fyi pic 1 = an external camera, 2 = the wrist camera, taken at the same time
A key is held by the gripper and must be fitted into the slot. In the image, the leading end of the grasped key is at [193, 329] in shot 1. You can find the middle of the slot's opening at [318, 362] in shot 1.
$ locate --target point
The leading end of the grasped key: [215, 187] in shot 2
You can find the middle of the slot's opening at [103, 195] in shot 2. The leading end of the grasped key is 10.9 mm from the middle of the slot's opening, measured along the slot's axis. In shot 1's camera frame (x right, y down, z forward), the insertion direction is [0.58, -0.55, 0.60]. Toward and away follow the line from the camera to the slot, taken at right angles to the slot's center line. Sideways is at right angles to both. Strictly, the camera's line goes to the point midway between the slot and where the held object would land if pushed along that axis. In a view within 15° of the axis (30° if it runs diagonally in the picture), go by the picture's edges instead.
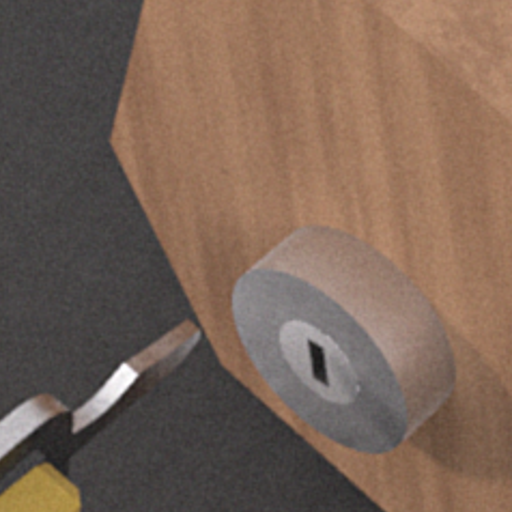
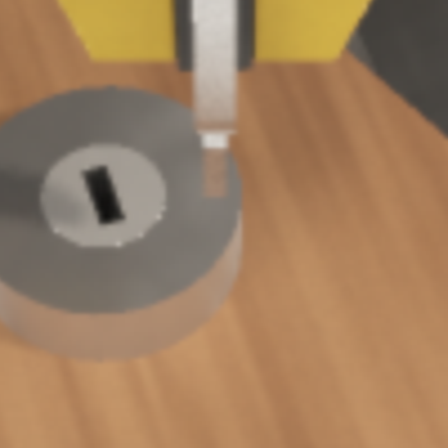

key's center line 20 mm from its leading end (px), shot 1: [71, 432]
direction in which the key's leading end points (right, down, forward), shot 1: [0.58, -0.55, 0.60]
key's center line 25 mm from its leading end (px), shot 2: [214, 18]
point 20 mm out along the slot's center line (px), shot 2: [91, 73]
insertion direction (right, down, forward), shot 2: [0.00, 0.58, 0.82]
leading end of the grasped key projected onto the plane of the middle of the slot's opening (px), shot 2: [216, 249]
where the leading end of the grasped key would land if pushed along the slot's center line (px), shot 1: [255, 276]
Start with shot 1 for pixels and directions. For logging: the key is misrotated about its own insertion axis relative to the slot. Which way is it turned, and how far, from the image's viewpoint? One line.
clockwise 18 degrees
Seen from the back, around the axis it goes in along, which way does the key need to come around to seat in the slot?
Counterclockwise
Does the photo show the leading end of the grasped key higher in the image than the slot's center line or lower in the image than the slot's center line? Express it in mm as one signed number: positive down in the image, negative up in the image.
-13.1
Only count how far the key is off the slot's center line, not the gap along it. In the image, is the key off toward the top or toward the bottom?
Top
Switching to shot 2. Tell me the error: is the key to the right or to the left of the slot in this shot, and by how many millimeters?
To the right, 11.1 millimeters
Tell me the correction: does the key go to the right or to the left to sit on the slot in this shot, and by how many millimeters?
To the left, 11.1 millimeters
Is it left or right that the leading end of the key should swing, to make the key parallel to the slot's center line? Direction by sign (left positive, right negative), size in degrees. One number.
0
